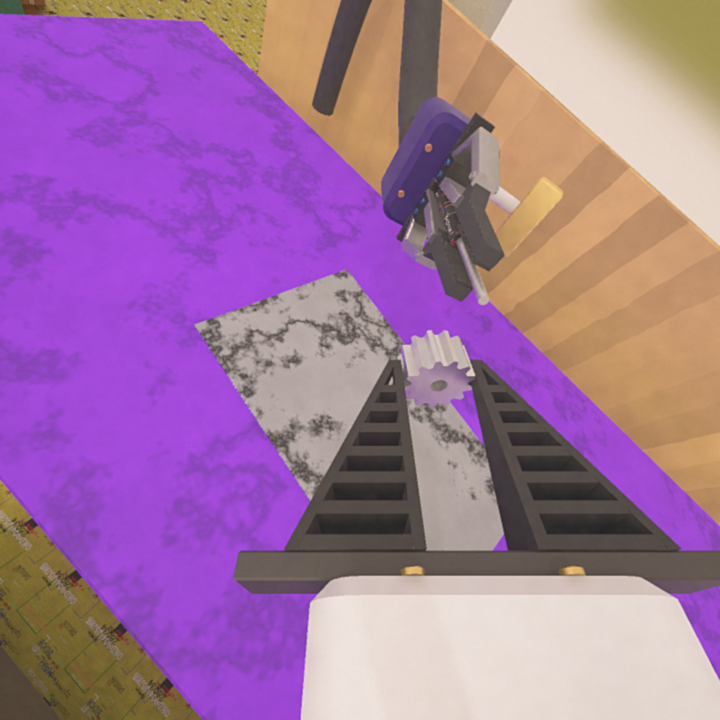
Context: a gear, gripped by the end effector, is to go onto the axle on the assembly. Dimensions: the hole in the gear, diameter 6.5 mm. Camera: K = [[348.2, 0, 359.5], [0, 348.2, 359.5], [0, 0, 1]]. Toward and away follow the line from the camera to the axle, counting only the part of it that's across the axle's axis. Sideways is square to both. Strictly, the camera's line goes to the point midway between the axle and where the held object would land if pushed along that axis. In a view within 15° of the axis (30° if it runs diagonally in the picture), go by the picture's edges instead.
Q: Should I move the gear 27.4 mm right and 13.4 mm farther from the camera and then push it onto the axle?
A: Not yet. Tilt the gear's back end 3° left, pivoting on its leading end. Then make that move, and slide it straight on.

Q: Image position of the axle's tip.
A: [483, 300]

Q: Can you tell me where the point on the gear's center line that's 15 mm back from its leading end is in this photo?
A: [438, 384]

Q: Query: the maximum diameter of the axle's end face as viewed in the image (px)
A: 12 px

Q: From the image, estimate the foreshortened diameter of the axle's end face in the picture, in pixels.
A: 8 px

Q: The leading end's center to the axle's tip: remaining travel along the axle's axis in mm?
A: 36.8 mm

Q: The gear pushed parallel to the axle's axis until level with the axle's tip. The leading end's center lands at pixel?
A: [419, 297]
